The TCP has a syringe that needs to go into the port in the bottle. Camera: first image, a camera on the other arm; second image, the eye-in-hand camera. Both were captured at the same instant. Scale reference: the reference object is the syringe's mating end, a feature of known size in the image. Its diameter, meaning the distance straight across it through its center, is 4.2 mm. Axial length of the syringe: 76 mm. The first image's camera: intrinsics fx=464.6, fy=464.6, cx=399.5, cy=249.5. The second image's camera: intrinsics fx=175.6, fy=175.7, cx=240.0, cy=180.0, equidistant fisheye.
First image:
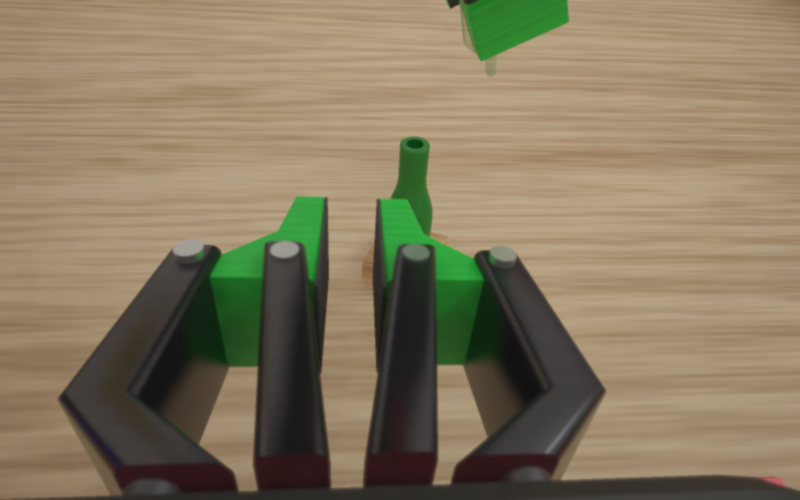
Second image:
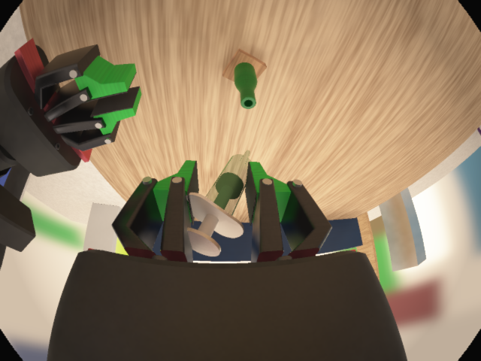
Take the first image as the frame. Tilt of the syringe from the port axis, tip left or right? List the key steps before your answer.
Tip at (491, 72)
10 mm back along its center line: (490, 50)
If it were straight, that would be at (497, 42)
The difference has a component of 5.8 px left
At about 3.19 px/mm, that's 5.8 / 3.19 = 1.8 mm
Its rear end leans asin(1.8 / 10) = 10° that way, so its tip points right
Answer: Right
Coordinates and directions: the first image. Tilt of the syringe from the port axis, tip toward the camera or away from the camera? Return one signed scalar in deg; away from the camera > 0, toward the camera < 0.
26
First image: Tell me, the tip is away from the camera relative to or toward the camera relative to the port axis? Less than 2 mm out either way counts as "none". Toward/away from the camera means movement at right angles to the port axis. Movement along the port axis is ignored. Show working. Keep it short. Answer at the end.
The first image: tip at (491, 72), port at (415, 143)
The second image: tip at (248, 152), port at (248, 103)
Let g be the gap along the axis, d the offset away from the first image's camera, and s the offset to the right in the first image
s ≈ 22.9 mm
In the first image it looks 25.0 mm out along the axis: 0.84 g + 0.53 d - 0.04 s = 25.0
In the second image it looks -4.0 mm across the axis (right is positive): 0.88 d - 0.48 s = -4.0
Solving: g = 25.8 mm, d = 7.9 mm
Answer: Away
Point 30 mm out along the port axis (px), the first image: (421, 62)
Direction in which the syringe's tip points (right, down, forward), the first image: [0.20, 0.34, 0.92]
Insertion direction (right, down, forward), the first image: [-0.05, 0.70, 0.71]
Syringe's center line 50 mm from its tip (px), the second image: (221, 201)
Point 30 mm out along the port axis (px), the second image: (251, 132)
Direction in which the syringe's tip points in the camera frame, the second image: [0.31, -0.62, 0.72]
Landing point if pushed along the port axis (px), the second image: (246, 127)
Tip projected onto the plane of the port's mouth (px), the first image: (478, 139)
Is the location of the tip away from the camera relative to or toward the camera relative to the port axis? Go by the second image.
Away
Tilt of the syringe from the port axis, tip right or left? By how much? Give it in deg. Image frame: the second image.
Right, 18 deg
